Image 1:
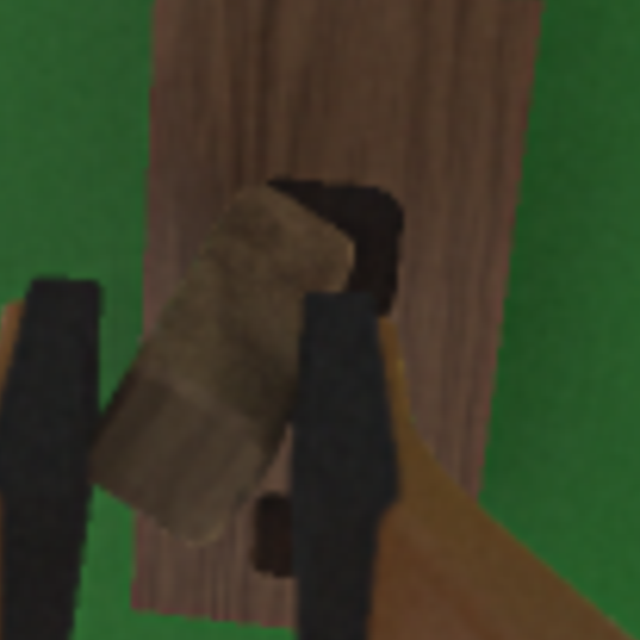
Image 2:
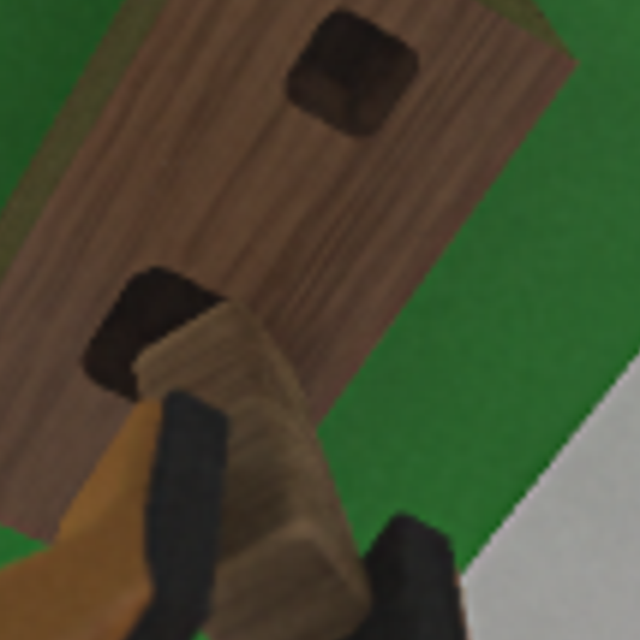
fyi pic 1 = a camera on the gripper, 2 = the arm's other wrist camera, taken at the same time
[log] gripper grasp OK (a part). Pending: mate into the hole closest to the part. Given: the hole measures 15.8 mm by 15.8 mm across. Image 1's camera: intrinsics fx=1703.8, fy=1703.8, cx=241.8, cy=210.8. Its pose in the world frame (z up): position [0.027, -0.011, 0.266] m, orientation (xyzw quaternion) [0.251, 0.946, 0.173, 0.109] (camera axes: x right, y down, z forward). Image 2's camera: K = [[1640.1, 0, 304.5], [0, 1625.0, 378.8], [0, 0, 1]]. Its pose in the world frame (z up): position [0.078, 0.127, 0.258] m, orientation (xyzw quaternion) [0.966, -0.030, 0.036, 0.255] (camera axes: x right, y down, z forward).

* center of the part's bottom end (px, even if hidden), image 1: (274, 256)
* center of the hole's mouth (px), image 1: (323, 252)
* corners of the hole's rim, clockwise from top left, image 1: (252, 174), (406, 189), (392, 328), (243, 312)
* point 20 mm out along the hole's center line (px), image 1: (307, 339)
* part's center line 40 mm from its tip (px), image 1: (174, 456)
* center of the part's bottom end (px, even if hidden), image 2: (215, 368)
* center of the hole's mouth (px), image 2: (172, 347)
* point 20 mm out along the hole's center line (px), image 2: (175, 446)
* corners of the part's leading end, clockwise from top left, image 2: (137, 358), (233, 299), (291, 378), (197, 434)
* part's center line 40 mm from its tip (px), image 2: (280, 604)
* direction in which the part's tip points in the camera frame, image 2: [-0.18, -0.51, 0.84]
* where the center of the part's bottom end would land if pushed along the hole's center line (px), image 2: (215, 364)
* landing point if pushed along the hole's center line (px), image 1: (275, 252)
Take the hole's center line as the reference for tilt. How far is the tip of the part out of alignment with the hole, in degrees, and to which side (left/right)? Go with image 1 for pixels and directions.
5.8 degrees, right
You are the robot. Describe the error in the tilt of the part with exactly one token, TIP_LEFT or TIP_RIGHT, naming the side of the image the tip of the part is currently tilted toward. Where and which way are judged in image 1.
TIP_RIGHT
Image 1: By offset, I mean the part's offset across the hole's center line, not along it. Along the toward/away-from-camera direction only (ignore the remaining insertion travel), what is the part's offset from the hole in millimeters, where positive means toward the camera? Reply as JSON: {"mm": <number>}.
{"mm": -1}
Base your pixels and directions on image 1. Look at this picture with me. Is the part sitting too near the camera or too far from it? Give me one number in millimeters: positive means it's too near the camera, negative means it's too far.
-1 mm
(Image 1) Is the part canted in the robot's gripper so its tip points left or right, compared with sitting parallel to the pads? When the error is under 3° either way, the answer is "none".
right
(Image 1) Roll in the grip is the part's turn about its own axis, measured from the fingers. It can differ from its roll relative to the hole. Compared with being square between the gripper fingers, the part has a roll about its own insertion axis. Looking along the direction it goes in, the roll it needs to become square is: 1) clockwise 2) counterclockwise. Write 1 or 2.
2
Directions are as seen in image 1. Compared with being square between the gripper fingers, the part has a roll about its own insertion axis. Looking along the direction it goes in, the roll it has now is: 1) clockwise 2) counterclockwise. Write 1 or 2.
1
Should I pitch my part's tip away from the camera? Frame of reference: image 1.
Yes.
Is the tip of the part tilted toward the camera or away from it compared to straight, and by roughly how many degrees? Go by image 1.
Toward the camera, 2.0°
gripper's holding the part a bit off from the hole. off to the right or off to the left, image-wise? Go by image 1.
to the left
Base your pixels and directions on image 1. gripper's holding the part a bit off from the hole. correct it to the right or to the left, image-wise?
to the right
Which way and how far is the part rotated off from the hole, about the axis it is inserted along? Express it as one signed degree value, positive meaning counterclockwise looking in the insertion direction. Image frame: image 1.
-27.4°
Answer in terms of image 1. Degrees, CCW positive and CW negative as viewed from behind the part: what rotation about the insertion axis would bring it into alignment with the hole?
27.4°
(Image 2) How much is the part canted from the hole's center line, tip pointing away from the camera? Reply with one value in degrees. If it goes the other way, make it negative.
-2.2
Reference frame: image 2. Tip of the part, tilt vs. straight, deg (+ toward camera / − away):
2.2°
